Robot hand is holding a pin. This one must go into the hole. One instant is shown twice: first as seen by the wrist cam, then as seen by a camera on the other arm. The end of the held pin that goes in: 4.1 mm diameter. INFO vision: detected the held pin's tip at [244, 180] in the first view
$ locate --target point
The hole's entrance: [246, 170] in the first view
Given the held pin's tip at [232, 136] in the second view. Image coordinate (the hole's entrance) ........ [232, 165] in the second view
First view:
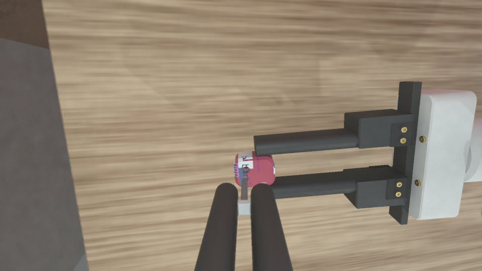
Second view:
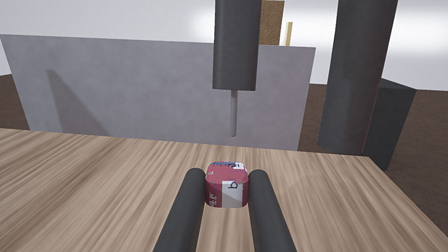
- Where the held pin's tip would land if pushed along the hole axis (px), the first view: [244, 170]
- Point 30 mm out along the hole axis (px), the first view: [246, 188]
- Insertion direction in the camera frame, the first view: [0.02, -0.25, 0.97]

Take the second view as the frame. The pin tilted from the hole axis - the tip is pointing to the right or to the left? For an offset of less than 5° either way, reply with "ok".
ok

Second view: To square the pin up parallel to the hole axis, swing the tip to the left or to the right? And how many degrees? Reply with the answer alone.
0.3° right
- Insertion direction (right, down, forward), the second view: [-0.02, 0.98, 0.19]
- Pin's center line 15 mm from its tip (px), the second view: [233, 111]
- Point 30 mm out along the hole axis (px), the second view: [233, 118]
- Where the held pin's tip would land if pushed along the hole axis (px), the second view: [232, 164]

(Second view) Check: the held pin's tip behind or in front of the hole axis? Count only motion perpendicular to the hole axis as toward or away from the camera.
Behind

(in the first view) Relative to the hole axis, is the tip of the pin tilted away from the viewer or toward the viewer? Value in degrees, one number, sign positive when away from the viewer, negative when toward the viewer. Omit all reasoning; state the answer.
+0.3
